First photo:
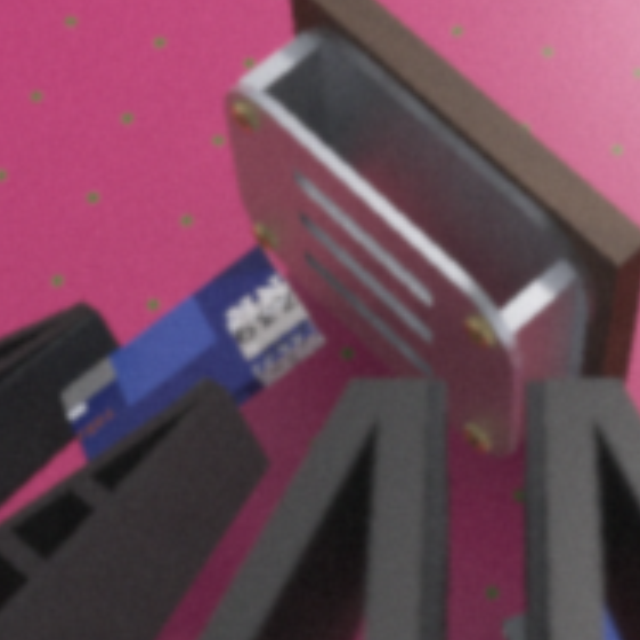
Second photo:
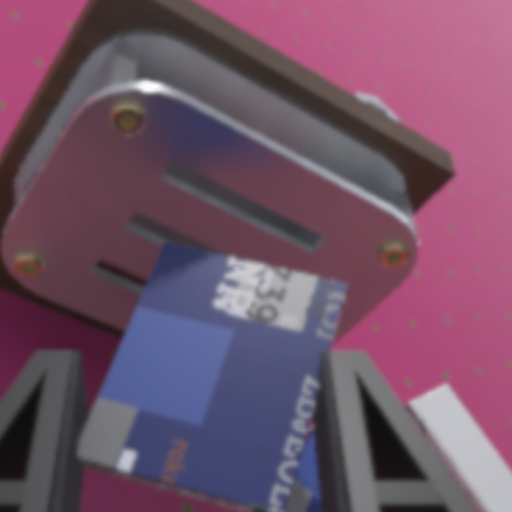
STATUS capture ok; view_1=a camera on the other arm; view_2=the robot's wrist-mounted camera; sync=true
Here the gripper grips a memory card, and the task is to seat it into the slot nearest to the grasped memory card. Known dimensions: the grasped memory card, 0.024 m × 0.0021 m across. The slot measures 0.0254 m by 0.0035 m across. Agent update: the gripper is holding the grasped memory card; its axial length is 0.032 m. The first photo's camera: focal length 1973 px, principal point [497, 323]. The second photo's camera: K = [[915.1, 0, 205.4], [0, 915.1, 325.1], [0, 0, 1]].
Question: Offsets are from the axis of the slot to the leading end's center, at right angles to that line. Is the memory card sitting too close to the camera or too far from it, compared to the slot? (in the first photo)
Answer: Too close
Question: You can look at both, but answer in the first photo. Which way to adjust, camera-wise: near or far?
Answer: Far.
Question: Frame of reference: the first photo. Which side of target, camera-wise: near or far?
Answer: Near.
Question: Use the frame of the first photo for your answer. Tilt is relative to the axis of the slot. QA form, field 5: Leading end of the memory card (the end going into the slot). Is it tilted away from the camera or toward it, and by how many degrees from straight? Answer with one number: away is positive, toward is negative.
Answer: -19°
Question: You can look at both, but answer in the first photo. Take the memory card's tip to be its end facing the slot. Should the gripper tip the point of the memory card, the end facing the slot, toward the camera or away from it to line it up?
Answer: Away from it
